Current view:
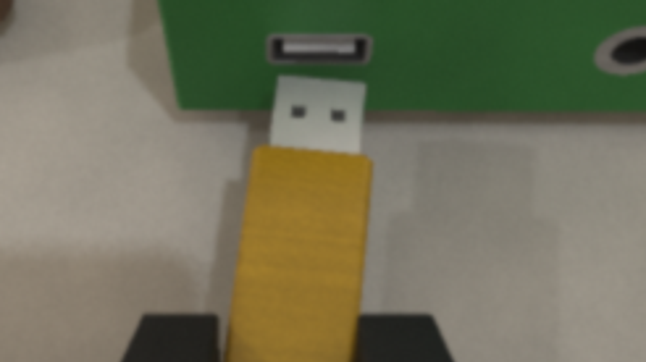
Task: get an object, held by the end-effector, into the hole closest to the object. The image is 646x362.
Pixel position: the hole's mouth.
(318, 49)
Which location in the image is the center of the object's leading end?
(321, 87)
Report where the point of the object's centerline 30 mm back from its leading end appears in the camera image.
(298, 288)
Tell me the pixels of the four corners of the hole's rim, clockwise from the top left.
(271, 37), (367, 37), (364, 61), (271, 60)
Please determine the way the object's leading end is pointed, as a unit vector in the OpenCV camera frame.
[0.11, -0.93, 0.36]
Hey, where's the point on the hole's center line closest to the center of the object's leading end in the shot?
(319, 69)
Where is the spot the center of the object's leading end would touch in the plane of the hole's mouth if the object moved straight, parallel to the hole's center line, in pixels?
(321, 67)
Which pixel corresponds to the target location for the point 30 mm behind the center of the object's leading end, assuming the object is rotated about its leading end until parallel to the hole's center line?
(323, 290)
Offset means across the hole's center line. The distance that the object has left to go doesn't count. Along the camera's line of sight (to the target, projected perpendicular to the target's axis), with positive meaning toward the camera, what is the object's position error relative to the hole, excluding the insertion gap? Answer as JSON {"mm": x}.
{"mm": -4}
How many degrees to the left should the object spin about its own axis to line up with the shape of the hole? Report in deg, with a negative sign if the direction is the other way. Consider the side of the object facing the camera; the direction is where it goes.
0.0
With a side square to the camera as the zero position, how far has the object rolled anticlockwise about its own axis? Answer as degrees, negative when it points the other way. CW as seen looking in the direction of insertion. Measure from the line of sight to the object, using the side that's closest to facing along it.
+1.8
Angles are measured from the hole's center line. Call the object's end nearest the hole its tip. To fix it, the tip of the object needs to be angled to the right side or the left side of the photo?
It needs to be angled to the left side.
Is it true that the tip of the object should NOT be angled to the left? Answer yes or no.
no
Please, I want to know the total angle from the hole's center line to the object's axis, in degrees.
6.1°
